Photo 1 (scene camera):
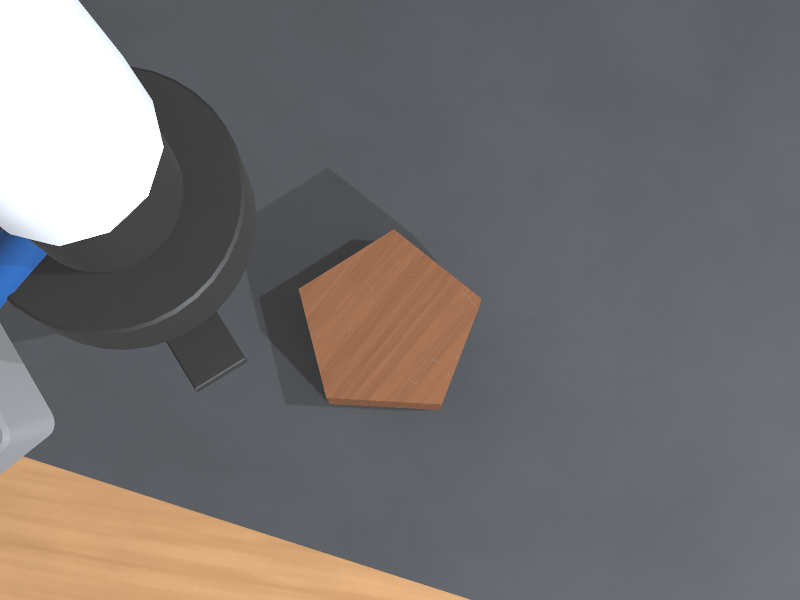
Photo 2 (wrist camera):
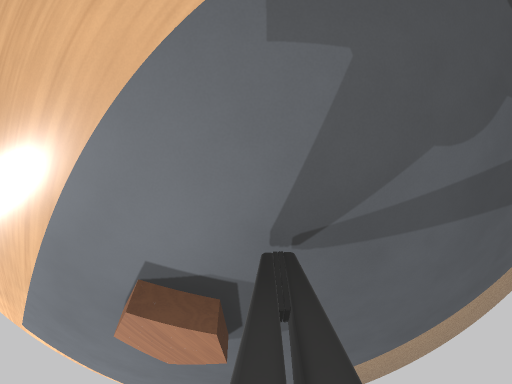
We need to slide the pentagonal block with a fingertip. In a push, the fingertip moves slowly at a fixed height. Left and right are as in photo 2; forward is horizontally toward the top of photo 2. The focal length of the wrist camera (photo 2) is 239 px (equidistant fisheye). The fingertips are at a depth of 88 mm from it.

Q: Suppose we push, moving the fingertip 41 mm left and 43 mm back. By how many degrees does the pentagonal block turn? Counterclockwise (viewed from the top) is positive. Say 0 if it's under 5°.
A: 0

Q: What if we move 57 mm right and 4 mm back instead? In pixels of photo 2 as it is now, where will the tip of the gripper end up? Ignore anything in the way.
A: (401, 254)
